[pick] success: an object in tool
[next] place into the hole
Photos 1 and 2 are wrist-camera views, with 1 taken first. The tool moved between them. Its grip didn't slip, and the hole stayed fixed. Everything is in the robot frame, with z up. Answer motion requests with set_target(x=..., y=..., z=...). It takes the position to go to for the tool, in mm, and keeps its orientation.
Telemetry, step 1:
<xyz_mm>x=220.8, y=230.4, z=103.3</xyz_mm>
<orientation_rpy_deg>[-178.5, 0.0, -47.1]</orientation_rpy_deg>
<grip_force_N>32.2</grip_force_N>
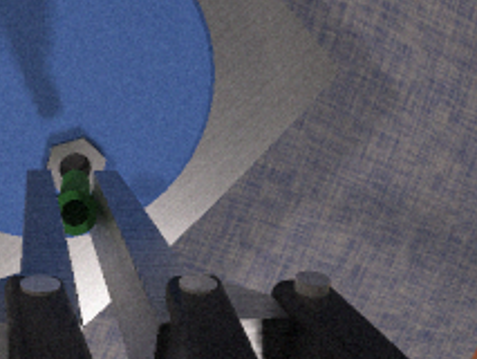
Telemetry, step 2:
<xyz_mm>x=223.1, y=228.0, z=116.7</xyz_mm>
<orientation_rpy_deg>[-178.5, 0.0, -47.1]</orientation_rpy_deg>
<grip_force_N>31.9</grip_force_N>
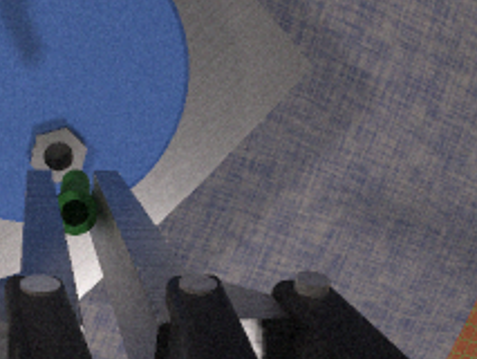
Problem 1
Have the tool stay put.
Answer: set_target(x=223.1, y=228.0, z=116.7)
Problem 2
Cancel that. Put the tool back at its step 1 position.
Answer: set_target(x=220.8, y=230.4, z=103.3)
